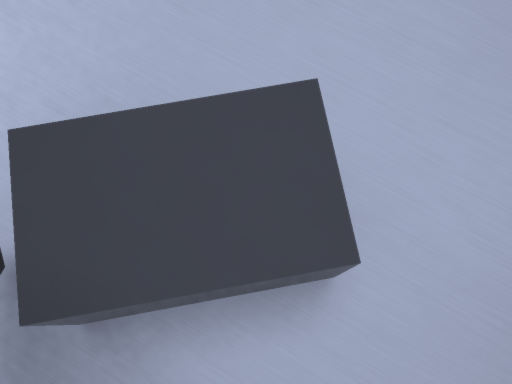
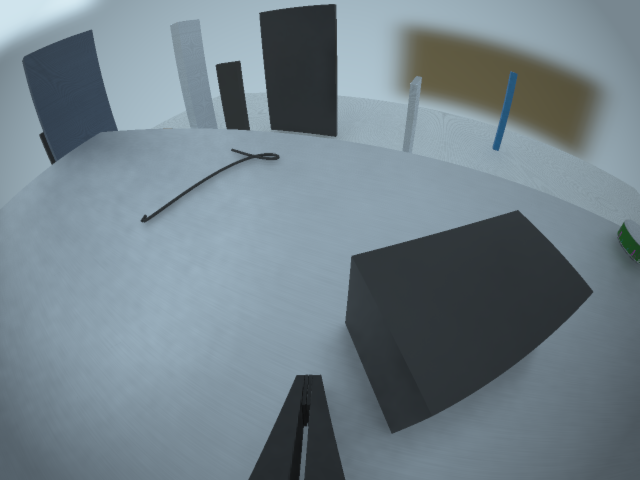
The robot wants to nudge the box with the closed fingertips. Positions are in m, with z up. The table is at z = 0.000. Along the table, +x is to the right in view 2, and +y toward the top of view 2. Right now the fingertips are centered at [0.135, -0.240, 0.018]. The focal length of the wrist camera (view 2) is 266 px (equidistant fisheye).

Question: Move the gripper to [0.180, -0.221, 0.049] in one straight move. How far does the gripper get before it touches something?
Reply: About 0.038 m
